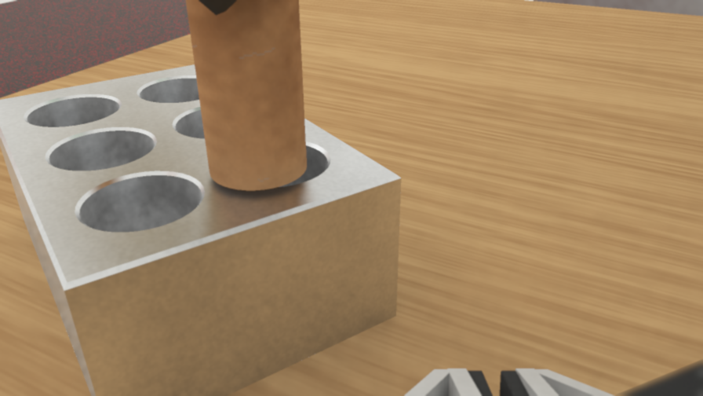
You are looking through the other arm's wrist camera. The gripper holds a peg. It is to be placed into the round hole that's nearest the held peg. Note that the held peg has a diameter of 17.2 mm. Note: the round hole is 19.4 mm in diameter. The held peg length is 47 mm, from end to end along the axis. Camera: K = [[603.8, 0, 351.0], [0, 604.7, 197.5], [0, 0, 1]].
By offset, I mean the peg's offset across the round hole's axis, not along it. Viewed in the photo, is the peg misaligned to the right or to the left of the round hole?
Left
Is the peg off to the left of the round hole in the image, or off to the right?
It's off to the left.
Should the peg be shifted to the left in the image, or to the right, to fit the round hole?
It should be shifted to the right.
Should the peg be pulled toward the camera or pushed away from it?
pushed
